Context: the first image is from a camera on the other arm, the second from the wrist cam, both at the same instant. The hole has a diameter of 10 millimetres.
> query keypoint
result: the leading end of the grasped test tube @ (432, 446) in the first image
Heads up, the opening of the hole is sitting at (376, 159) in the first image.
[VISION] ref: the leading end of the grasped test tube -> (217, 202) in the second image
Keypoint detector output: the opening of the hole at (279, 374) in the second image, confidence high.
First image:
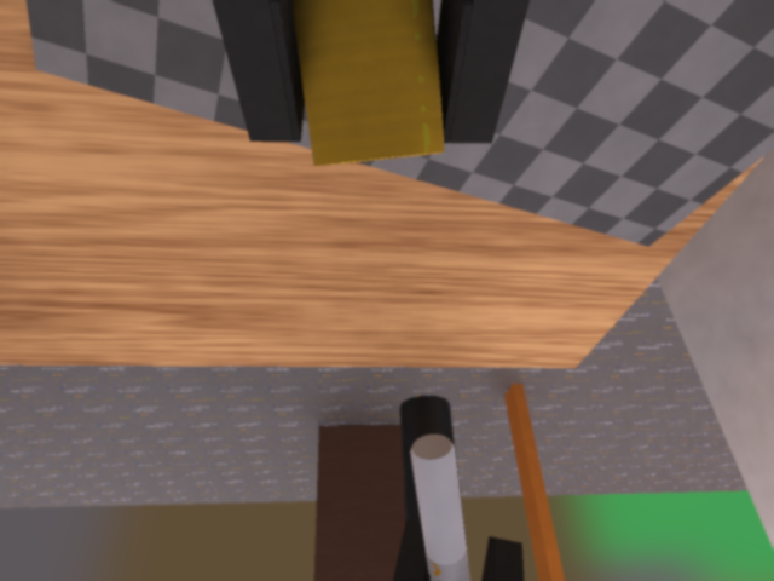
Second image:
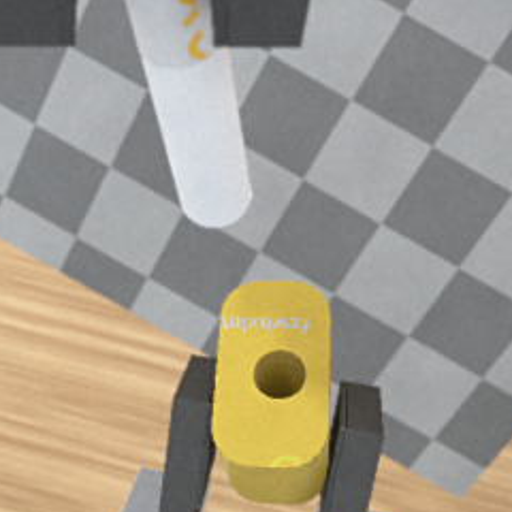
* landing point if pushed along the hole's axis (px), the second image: (252, 370)
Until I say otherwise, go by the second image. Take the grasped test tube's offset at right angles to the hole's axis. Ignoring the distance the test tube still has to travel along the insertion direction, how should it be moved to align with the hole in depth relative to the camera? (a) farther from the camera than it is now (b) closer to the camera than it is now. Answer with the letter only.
b
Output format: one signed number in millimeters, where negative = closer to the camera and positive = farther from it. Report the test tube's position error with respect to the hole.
2
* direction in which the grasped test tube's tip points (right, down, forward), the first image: [-0.14, -0.93, -0.34]
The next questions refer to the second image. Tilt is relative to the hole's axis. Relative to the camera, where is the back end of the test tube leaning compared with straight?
Away from the camera
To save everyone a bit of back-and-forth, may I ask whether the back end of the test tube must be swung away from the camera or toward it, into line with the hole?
Toward
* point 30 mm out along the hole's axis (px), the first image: (393, 317)
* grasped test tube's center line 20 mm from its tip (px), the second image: (193, 90)
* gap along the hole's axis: 59 mm
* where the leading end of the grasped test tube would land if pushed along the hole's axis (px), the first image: (404, 156)
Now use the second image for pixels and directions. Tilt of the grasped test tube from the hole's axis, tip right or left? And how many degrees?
0.4° right
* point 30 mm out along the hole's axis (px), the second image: (269, 303)
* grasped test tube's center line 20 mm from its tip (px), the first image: (442, 521)
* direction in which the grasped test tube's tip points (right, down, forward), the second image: [0.18, 0.51, 0.84]
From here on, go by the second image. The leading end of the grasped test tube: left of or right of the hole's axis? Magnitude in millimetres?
5 mm left
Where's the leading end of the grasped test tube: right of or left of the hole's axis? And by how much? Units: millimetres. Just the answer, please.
5 mm left
